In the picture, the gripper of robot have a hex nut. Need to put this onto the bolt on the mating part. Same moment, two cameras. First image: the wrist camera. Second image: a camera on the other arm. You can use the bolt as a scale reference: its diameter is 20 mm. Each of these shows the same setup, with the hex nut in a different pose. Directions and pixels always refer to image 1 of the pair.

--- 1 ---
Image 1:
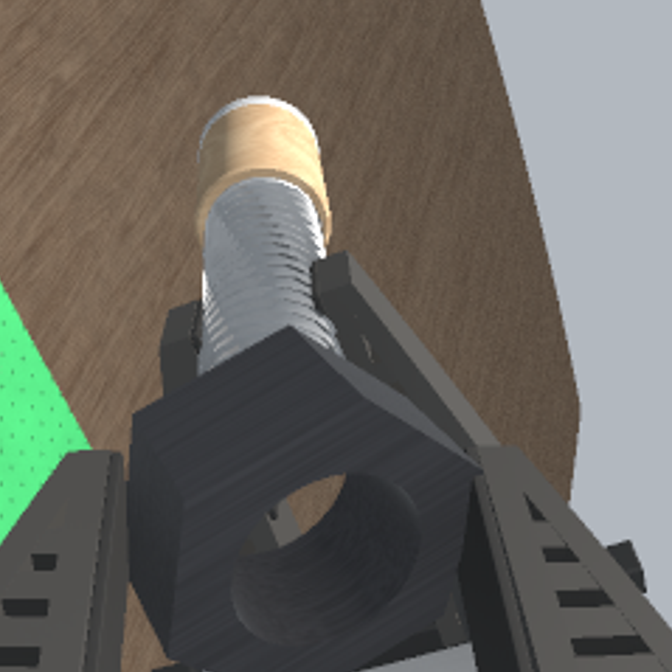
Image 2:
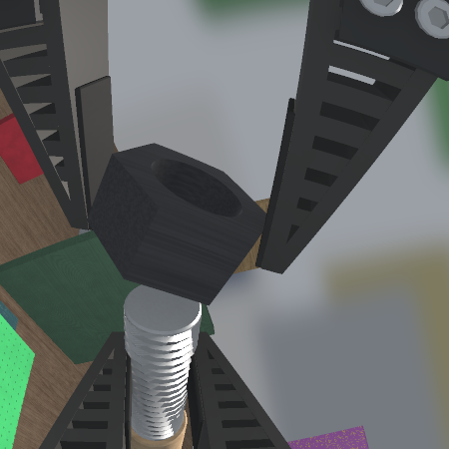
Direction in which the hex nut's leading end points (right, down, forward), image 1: [-0.35, -0.52, 0.78]
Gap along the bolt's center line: 14 mm

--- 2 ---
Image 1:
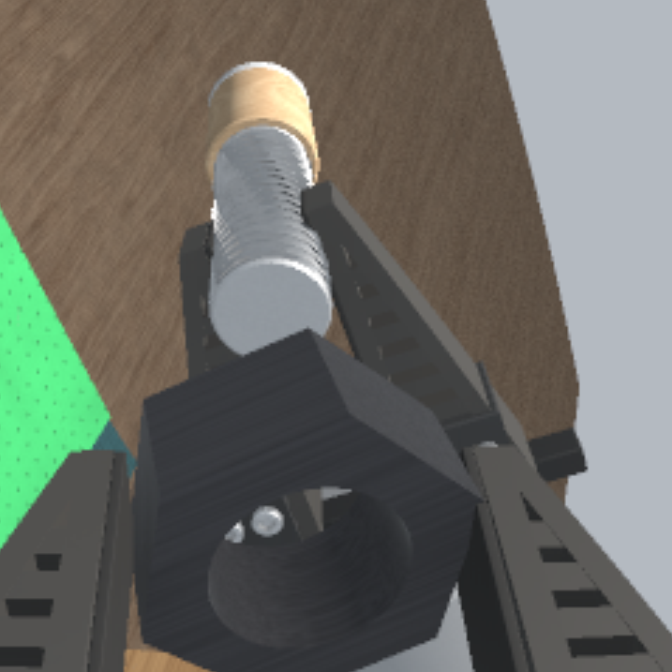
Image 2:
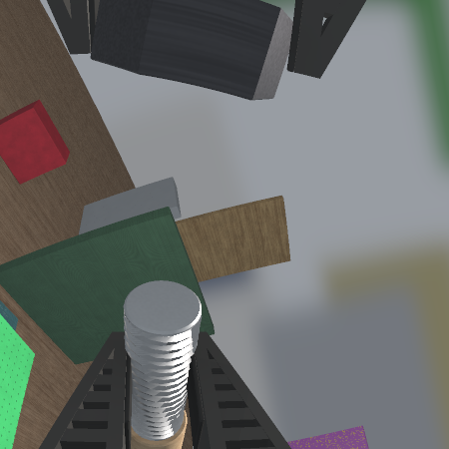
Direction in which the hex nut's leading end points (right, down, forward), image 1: [-0.15, -0.59, 0.79]
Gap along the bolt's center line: 52 mm

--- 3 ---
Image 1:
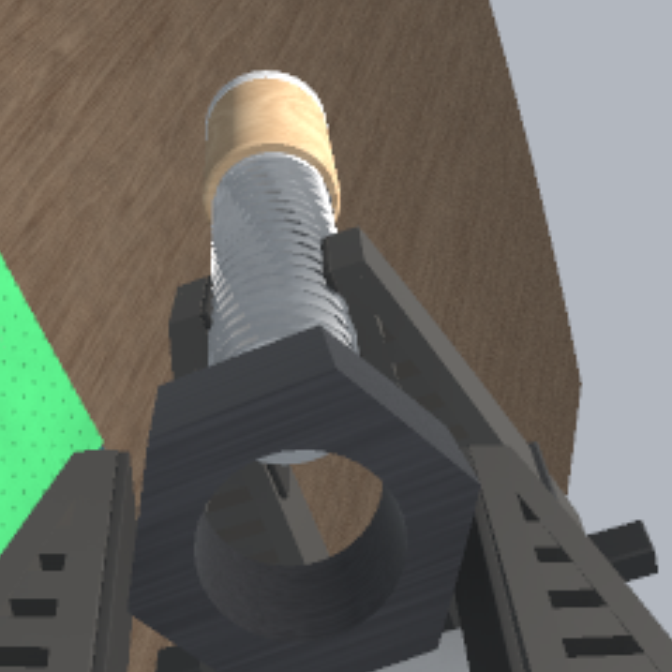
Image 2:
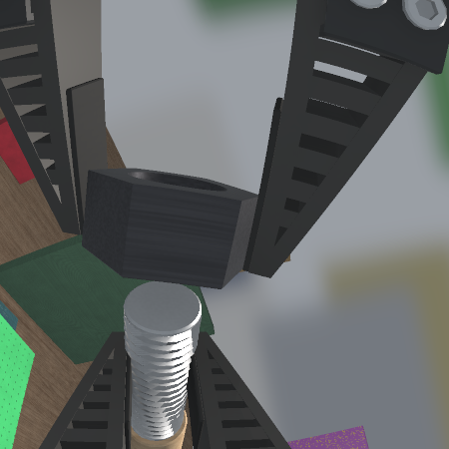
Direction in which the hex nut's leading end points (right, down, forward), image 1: [0.00, -0.40, 0.92]
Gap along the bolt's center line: 14 mm

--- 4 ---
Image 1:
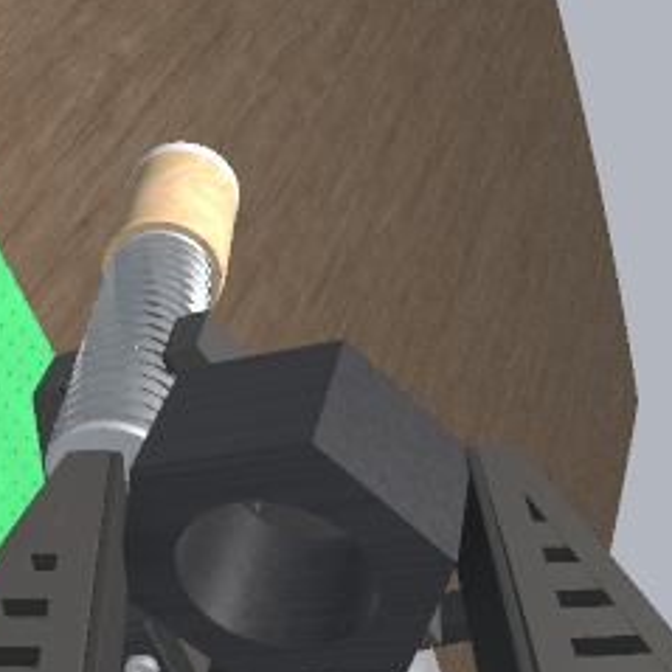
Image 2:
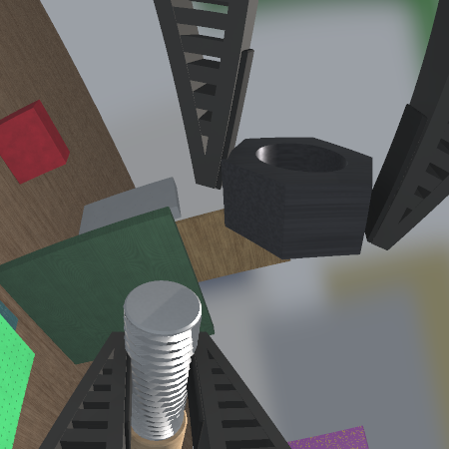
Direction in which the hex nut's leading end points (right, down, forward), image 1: [0.25, -0.66, 0.71]
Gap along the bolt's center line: 20 mm

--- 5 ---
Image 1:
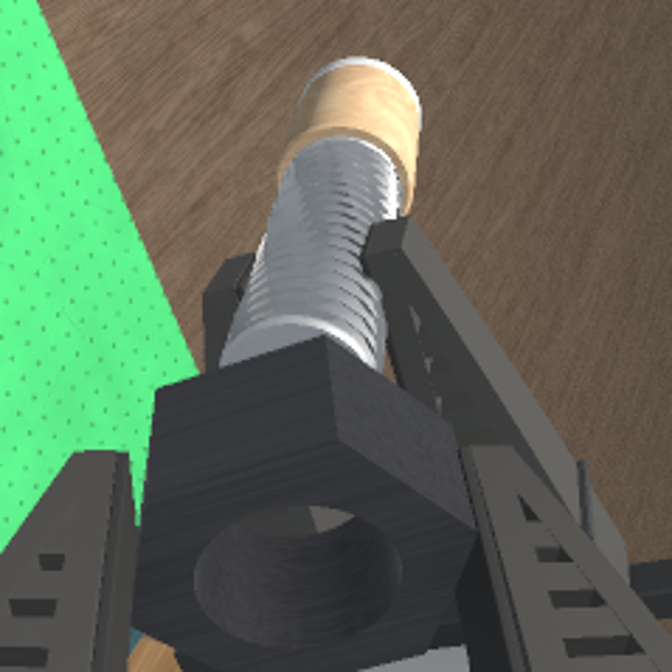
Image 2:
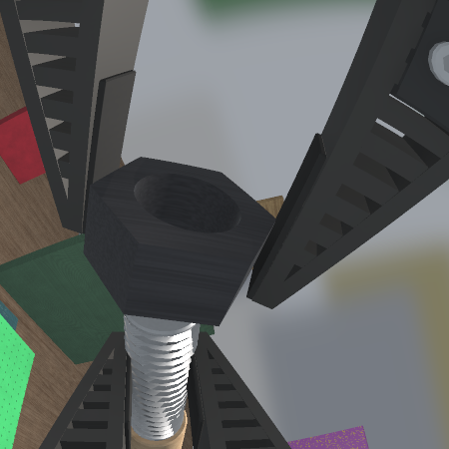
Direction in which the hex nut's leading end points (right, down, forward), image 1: [0.00, -0.68, 0.74]
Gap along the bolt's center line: 13 mm
